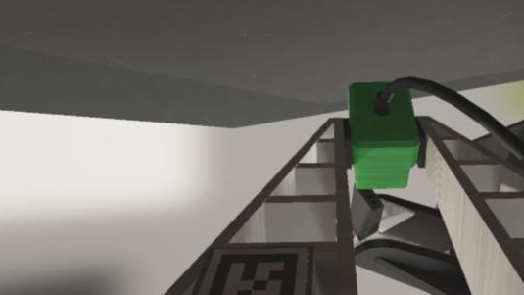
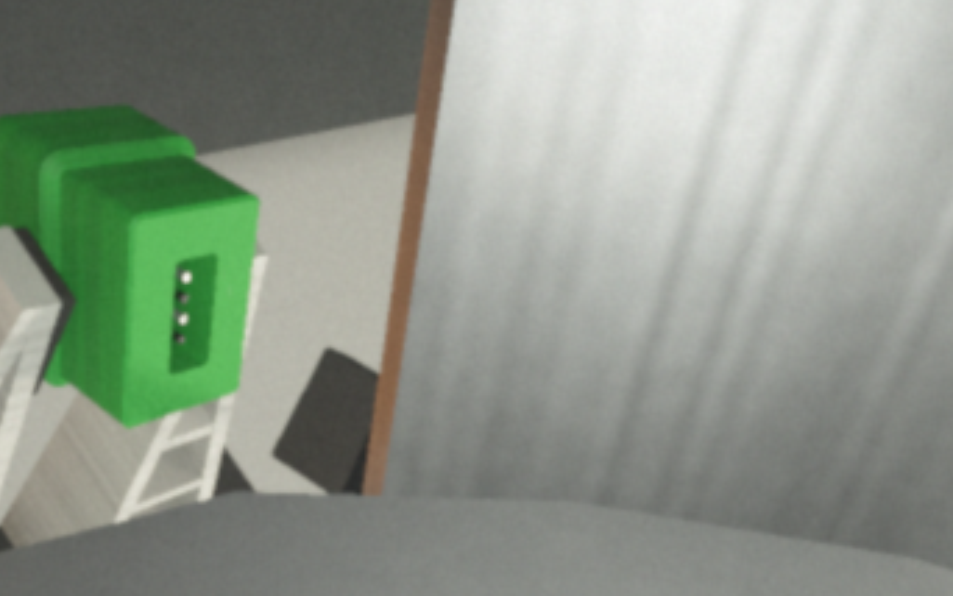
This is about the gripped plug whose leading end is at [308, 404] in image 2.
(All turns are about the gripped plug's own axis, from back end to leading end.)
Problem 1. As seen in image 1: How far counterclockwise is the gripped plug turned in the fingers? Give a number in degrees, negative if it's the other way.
+30

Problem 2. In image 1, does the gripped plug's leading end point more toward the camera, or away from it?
Toward
